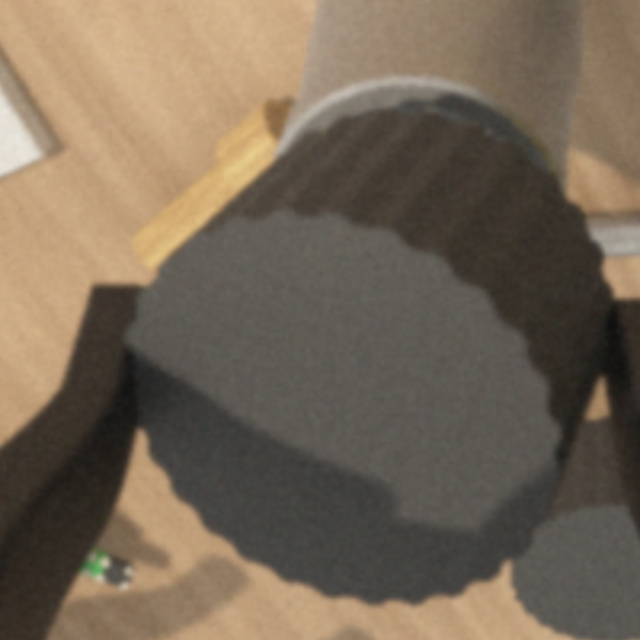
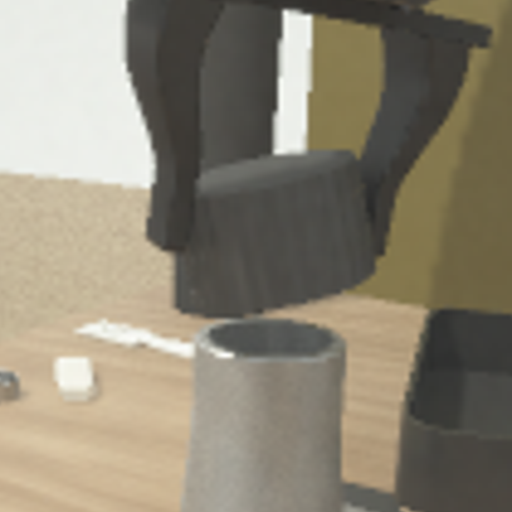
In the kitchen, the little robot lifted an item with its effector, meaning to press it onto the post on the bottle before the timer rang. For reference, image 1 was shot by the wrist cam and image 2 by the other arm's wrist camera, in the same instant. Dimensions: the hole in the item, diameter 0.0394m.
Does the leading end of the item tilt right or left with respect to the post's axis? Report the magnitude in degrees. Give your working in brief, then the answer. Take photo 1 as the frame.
Leading end at (419, 295)
20 mm back along its center line: (358, 384)
If it were straight, that would be at (400, 408)
The difference has a component of 45.2 px left
At about 9.88 px/mm, that's 45.2 / 9.88 = 4.6 mm
Its back end leans asin(4.6 / 20) = 13° that way, so its leading end points right
Answer: 13 degrees right
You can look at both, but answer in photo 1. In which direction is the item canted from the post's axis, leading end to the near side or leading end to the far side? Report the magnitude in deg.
5 degrees to the far side
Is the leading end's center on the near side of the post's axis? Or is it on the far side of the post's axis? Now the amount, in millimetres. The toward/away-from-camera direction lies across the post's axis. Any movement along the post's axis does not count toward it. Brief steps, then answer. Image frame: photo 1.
Photo 1: leading end at (419, 295), post at (414, 218)
Photo 2: leading end at (284, 282), post at (270, 337)
Let g be the gap along the axis, d the offset away from photo 1's camera, and s the offset to the right in photo 1
s ≈ 2.2 mm
In photo 1 it looks 8.5 mm out along the axis: 0.53 g + 0.85 d - 0.01 s = 8.5
In photo 2 it looks 13.4 mm out along the axis: 0.96 g - 0.25 d + 0.12 s = 13.4
Solving: g = 14.0 mm, d = 1.3 mm
Answer: 1.3 mm to the far side
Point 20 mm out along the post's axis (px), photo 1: (396, 313)
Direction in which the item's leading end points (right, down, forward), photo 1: [0.32, -0.40, 0.86]
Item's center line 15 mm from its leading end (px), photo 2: (272, 223)
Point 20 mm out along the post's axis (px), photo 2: (274, 258)
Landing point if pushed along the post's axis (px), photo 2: (281, 337)
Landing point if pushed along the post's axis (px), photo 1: (430, 230)
